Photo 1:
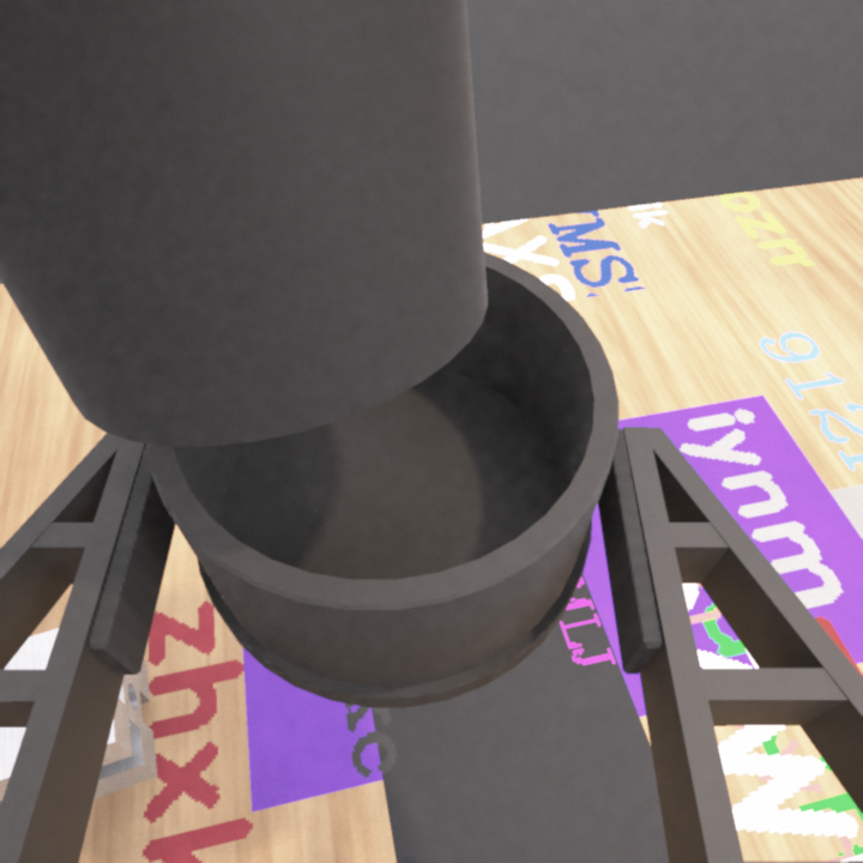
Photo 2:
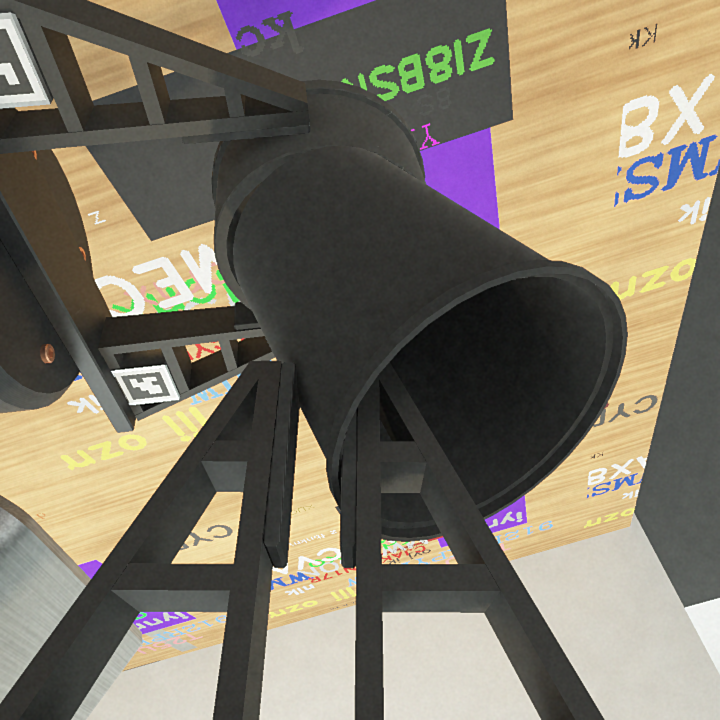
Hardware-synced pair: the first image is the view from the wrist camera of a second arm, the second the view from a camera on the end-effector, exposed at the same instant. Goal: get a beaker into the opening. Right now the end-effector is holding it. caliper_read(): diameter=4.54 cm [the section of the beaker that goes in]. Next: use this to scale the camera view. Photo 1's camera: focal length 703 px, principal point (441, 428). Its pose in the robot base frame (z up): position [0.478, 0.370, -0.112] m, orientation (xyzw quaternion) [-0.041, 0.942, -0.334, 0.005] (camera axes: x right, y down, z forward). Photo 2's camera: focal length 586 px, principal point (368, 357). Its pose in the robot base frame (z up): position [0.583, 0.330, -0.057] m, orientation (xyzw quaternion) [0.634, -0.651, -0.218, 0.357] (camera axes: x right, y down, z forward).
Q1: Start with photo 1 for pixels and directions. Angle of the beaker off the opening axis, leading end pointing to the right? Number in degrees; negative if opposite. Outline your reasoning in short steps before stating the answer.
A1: Leading end at (283, 320)
20 mm back along its center line: (226, 130)
If it were straight, that would be at (243, 157)
The difference has a component of 17.2 px to the left
At about 11.25 px/mm, that's 17.2 / 11.25 = 1.5 mm
Its rear end leans asin(1.5 / 20) = 4° that way, so its leading end points to the right
Answer: 4
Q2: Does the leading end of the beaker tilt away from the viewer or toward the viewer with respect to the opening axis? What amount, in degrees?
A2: 19° toward
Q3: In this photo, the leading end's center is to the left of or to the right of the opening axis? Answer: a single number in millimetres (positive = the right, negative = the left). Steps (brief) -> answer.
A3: Leading end at (283, 320), opening at (384, 385)
Gap along the axis ≈ 11.3 mm
Pushed straight in, it lands at (299, 385)
Its miss has a component of 83.9 px to the left
Scale that way ≈ 8.15 px/mm
Offset = 83.9 / 8.15 = 10.3 mm
Answer: -10.3
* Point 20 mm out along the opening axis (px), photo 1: (373, 258)
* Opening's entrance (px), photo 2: (329, 251)
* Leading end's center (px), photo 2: (330, 245)
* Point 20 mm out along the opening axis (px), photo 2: (337, 304)
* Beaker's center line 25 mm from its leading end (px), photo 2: (378, 298)
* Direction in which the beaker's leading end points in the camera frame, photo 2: [-0.43, -0.56, 0.71]
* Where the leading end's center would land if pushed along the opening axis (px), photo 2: (326, 217)
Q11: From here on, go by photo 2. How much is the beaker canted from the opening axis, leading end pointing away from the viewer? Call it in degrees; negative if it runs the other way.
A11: 8
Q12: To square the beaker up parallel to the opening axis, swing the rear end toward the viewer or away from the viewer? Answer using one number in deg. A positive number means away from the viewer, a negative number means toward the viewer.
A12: 8
